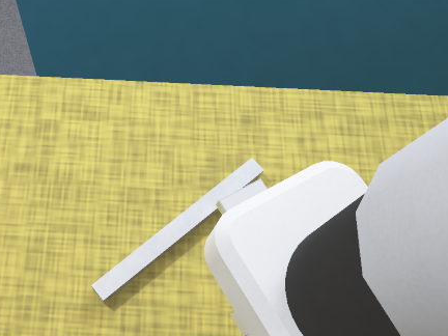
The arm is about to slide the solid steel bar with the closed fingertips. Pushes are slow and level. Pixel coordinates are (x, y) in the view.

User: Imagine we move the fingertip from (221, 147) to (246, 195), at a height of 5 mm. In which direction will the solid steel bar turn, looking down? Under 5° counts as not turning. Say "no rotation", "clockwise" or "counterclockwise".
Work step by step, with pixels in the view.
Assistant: In the view, it goes mostly down.
The center of mass is at (180, 228).
The push's line passes right of the center of mass.
Pushing down, right of the center of mass, turns it clockwise.
Answer: clockwise
